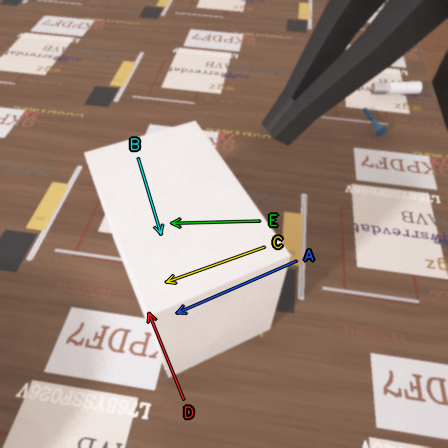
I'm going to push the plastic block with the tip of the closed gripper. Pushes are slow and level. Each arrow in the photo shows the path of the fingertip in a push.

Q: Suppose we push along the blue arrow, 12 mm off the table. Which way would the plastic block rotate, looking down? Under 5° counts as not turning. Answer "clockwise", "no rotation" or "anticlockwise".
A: clockwise
